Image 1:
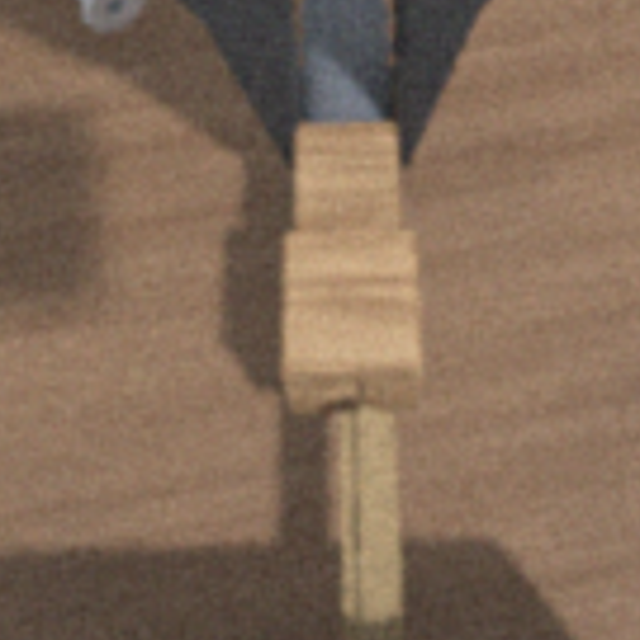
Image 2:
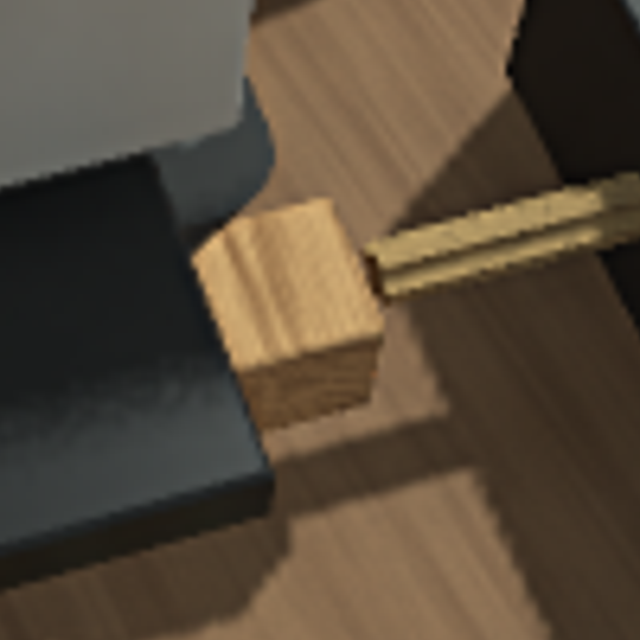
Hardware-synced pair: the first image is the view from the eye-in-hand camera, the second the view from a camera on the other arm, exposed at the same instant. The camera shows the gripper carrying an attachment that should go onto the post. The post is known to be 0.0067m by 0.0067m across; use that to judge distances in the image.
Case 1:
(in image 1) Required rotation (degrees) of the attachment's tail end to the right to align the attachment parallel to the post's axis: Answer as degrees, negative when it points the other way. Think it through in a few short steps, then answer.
Leading end at [353, 392]
50 mm back along its center line: [346, 72]
If it were straight, that would be at [346, 72]
The difference has a component of 0.0 px to the left
At about 6.73 px/mm, that's 0.0 / 6.73 = 0.0 mm
Its tail end leans asin(0.0 / 50) = 0° that way
So: 0
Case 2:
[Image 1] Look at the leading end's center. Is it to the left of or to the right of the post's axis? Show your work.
Leading end at [353, 392], post at [367, 415]
Gap along the axis ≈ 3.4 mm
Pushed straight on, it lands at [353, 418]
Its miss has a component of 13.7 px to the left
Scale that way ≈ 7.9 px/mm
Offset = 13.7 / 7.9 = 1.7 mm
So: left
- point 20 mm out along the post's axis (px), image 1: [363, 272]
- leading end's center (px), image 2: [348, 301]
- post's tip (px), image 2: [374, 275]
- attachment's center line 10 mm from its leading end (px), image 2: [260, 325]
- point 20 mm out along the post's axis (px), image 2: [196, 322]
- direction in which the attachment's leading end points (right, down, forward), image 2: [0.96, -0.24, 0.16]
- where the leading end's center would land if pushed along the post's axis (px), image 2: [378, 293]
